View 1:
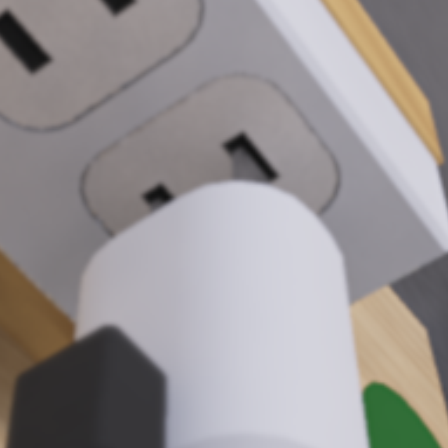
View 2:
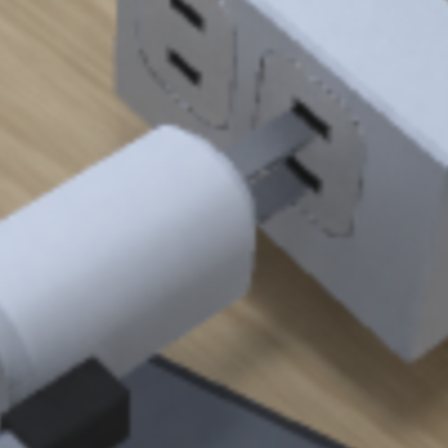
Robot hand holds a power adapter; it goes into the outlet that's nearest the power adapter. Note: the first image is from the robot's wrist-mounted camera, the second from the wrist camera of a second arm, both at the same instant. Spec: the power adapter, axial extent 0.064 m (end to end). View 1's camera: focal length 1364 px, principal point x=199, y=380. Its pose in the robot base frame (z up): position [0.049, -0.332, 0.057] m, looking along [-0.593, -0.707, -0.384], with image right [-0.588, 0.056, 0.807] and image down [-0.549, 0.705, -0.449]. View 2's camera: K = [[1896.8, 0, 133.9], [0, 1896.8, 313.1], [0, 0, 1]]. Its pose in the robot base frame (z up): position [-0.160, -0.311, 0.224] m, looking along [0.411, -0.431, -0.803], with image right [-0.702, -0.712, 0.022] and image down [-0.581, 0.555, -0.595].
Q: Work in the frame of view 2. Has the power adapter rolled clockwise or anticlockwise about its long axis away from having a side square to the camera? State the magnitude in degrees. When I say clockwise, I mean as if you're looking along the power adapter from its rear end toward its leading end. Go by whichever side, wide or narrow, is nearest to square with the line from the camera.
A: 31° anticlockwise
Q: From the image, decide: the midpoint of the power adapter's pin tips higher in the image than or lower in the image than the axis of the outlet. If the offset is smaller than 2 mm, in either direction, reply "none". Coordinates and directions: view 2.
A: none
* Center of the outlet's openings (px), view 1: x=210, y=186
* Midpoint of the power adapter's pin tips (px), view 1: x=210, y=192
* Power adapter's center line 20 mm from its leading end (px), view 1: x=211, y=285
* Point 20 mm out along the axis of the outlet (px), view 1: x=211, y=278
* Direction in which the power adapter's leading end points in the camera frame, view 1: [0.00, -0.65, 0.76]
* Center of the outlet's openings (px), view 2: x=307, y=146
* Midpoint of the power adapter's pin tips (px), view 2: x=300, y=151
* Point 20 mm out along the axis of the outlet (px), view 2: x=209, y=207
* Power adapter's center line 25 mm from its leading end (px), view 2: x=177, y=228
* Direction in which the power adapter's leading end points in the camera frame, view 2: [0.77, -0.50, 0.39]
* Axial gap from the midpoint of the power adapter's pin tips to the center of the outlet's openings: 1.4 mm
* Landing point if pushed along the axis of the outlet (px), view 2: x=307, y=146
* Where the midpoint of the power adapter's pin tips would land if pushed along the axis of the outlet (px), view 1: x=210, y=186
